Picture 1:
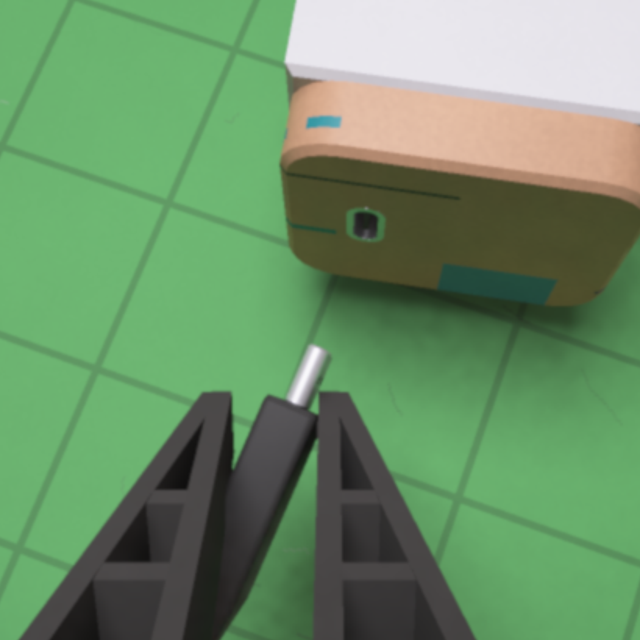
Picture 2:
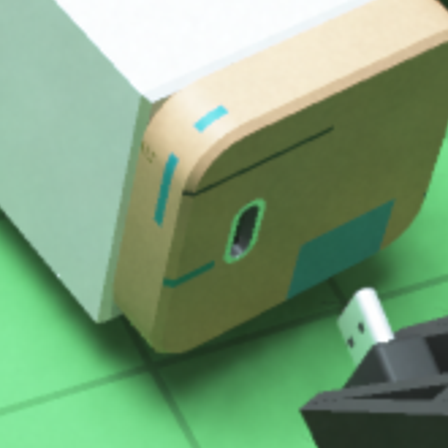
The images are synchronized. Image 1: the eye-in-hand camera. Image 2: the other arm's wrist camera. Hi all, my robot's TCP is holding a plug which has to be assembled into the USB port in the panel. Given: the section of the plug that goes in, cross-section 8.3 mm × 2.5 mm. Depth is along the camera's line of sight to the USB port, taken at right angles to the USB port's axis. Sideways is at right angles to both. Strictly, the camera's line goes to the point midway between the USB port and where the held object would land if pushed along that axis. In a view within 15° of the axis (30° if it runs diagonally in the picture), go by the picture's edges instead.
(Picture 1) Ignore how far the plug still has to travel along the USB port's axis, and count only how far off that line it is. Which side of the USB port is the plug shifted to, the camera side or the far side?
The camera side, 10 mm.
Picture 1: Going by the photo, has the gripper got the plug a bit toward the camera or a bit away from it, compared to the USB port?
A bit toward the camera, 10 mm.
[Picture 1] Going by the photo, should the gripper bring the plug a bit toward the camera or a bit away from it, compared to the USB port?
A bit away from the camera, 10 mm.
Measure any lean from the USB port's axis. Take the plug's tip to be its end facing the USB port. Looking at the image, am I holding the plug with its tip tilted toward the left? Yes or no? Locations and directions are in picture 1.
No
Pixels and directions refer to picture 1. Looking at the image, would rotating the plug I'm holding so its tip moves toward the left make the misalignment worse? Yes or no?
No
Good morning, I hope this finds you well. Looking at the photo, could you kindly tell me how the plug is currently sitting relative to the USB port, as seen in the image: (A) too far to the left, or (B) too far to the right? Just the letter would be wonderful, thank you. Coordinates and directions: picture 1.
A
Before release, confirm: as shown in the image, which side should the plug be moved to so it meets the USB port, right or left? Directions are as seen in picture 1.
Right
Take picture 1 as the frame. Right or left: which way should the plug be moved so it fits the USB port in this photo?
right
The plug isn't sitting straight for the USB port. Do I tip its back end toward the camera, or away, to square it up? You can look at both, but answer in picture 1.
Toward
